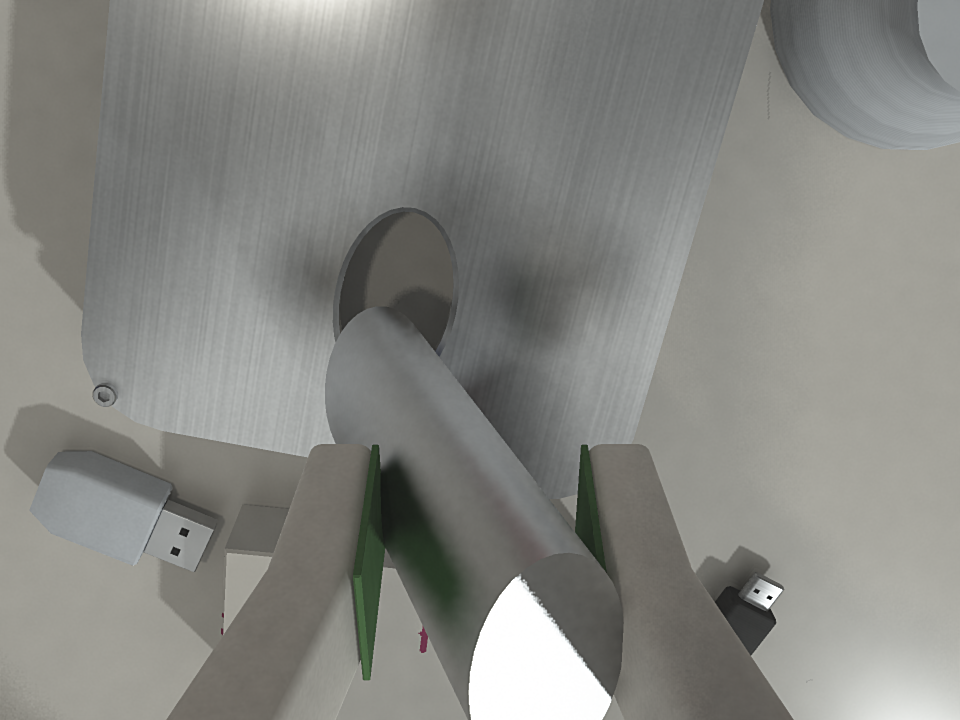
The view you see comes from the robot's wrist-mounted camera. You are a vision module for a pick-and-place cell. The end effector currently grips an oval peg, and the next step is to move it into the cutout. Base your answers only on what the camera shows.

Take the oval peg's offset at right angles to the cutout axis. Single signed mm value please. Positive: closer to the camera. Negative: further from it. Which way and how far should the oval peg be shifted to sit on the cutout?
13.3
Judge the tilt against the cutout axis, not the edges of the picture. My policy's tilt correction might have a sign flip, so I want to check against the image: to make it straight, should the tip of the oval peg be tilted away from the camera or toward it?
The tip should be tilted away from the camera.
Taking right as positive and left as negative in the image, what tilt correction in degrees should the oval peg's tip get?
20°
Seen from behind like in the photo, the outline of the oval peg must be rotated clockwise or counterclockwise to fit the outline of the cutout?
clockwise
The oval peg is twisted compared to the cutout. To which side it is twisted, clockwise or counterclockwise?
Counterclockwise
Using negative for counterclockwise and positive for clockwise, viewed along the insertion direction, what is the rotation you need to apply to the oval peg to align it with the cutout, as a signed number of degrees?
+13°
